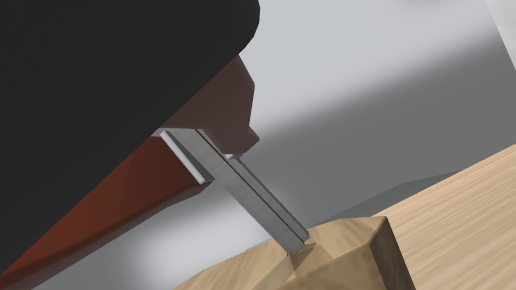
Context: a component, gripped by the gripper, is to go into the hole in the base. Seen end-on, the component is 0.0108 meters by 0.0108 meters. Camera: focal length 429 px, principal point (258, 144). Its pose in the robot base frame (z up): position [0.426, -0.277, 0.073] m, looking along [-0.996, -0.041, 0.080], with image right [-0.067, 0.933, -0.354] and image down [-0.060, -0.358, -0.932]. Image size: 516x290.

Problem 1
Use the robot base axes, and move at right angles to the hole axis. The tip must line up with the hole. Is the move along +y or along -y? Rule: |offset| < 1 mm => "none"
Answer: none
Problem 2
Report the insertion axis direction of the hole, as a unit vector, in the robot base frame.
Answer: [0.00, 0.00, -1.00]
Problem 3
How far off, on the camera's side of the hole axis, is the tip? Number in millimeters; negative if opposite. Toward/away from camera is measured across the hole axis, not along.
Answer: 1.3
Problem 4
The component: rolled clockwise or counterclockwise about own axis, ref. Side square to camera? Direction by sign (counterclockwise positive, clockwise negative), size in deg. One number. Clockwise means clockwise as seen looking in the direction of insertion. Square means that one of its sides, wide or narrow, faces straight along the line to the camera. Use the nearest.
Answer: -13
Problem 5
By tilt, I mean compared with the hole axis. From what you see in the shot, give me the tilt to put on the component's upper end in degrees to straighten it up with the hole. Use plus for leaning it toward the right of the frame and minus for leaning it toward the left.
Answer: 22°
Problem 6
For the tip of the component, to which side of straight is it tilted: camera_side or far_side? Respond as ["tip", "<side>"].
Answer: ["tip", "far_side"]
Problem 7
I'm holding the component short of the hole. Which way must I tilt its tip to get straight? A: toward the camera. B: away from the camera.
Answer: A
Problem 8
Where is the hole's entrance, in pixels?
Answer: (301, 248)
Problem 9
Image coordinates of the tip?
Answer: (299, 243)
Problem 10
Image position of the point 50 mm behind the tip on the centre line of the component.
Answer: (211, 152)
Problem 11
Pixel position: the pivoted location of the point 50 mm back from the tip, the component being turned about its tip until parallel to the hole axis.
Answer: (254, 125)
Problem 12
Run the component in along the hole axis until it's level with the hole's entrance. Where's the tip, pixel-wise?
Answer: (301, 249)
